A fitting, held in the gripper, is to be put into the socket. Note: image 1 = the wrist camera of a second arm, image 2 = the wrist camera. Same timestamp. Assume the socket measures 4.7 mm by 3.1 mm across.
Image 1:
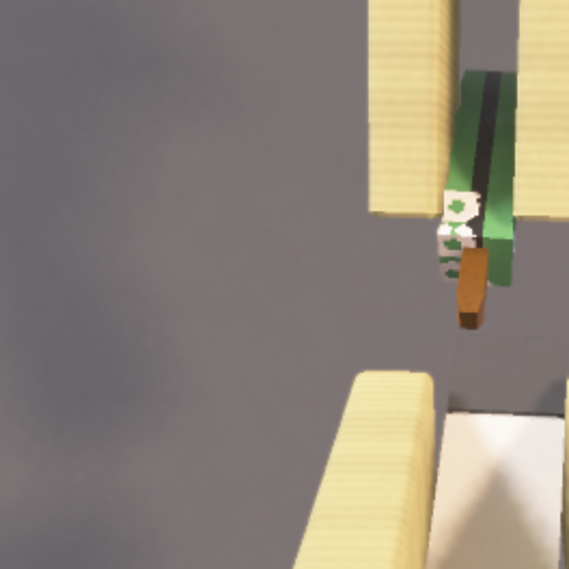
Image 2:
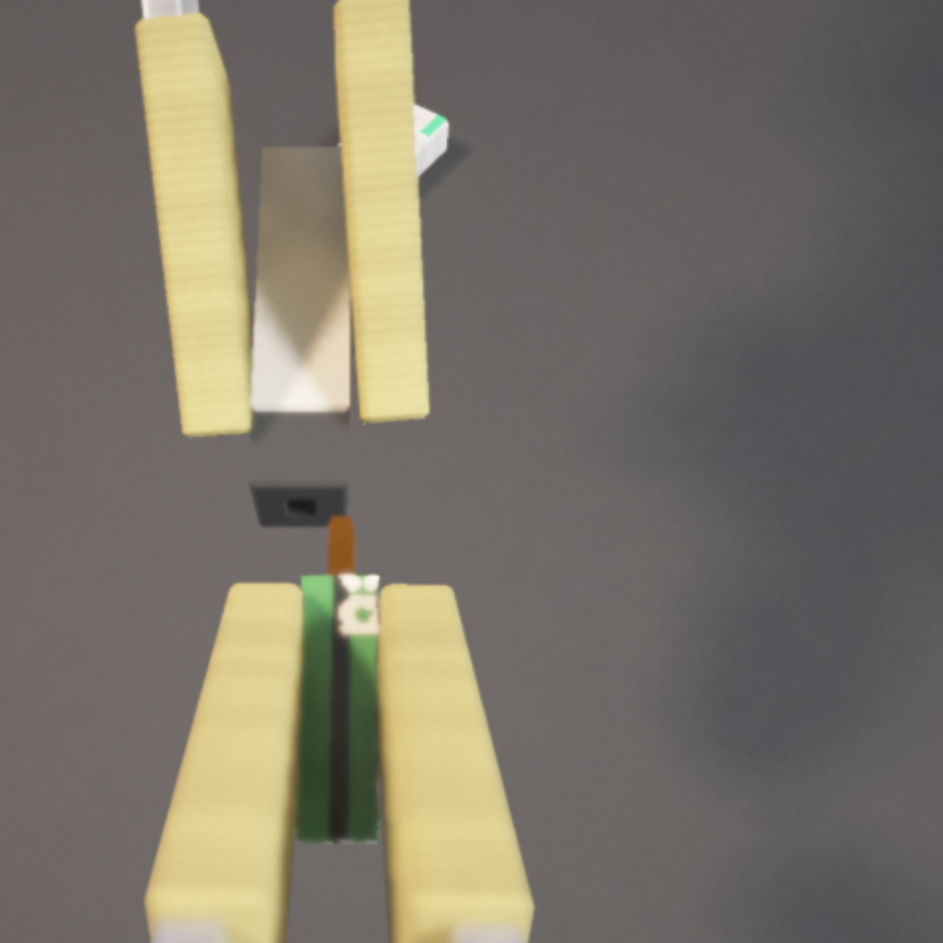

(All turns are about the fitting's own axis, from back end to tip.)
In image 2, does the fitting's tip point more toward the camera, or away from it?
away
